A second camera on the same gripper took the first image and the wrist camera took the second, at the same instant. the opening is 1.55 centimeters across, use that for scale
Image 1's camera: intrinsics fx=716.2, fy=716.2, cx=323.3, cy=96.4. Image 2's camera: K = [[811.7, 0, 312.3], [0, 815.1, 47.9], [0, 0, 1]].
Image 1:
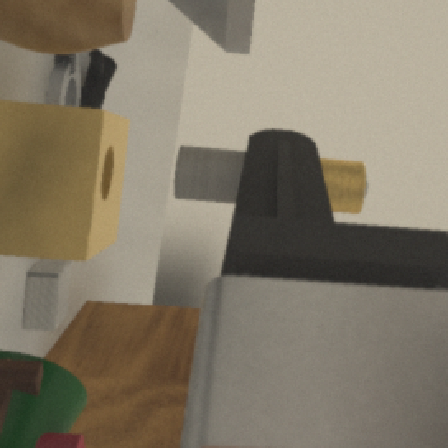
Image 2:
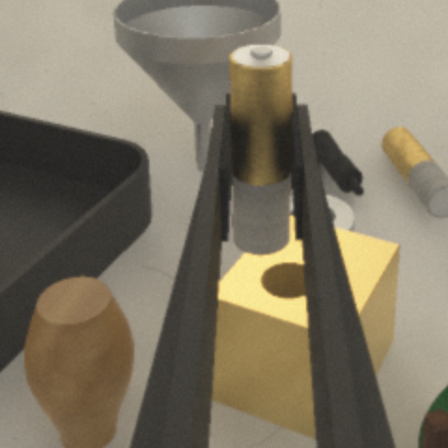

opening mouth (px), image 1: [107, 173]
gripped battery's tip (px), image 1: [177, 171]
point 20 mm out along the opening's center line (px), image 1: [180, 179]
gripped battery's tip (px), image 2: [261, 239]
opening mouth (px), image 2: [289, 280]
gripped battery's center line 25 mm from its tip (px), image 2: [261, 151]
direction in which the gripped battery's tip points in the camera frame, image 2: [-0.02, 0.92, 0.38]
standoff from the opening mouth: 20.0 mm
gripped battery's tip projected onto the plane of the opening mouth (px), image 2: [262, 303]
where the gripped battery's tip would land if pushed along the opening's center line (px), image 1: [100, 165]

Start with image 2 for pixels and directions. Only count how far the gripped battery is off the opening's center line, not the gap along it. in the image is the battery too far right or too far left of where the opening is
too far left

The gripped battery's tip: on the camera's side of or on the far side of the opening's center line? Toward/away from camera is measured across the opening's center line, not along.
camera's side

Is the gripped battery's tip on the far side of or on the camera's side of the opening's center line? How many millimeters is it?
9.5 mm to the camera's side
